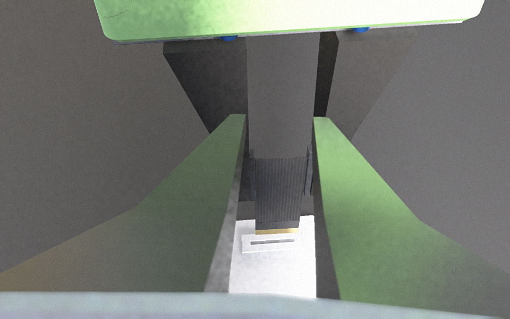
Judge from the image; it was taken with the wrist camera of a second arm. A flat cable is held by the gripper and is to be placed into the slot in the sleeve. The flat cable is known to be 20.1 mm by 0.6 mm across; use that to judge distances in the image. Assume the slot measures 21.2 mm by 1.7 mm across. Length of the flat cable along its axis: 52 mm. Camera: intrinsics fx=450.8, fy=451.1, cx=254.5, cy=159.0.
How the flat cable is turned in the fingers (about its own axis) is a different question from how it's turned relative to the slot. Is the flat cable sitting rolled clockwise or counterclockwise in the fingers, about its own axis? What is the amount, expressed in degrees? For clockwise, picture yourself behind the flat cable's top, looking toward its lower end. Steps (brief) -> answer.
Across its lower end, its midline runs from (255, 234) to (297, 232)
Square in the fingers, that would run from (255, 234) to (297, 231)
So it's rolled about 2° clockwise
=> Clockwise, 2°
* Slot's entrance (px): (272, 241)
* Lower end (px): (276, 233)
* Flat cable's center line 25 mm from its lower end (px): (278, 200)
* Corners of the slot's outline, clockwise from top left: (250, 241), (293, 237), (294, 241), (250, 244)
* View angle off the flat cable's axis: 33°
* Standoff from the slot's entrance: 8.5 mm
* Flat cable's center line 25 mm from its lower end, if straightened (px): (278, 201)
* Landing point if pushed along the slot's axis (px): (276, 242)
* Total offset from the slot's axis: 2.0 mm
